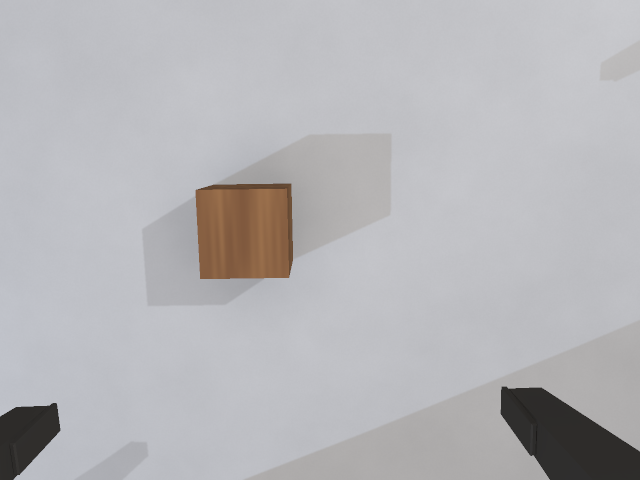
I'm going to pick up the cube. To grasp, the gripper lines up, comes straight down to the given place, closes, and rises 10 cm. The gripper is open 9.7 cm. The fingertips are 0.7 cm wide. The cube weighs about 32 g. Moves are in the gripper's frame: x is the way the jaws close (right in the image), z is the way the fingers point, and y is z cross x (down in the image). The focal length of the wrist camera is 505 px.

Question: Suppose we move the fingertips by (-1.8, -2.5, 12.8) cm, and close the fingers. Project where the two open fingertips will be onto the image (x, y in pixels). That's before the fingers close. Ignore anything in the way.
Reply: (152, 224) and (362, 217)

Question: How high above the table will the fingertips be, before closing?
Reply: 1.5 cm

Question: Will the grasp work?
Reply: Yes
